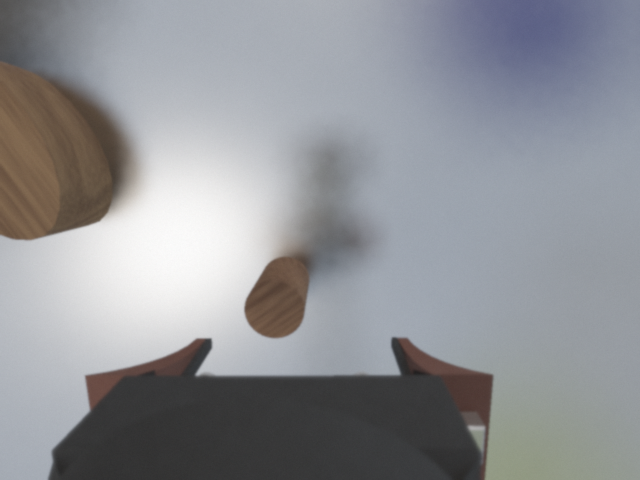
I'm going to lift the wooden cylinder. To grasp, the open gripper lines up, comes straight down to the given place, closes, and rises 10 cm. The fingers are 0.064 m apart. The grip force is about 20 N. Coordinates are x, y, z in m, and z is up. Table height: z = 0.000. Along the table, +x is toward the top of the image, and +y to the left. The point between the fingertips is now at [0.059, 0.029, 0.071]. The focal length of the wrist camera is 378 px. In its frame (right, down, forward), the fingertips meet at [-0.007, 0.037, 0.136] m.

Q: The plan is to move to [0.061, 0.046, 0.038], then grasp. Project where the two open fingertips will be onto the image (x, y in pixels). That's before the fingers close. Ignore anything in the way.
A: [195, 304] and [339, 303]

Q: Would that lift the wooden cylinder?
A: Yes.
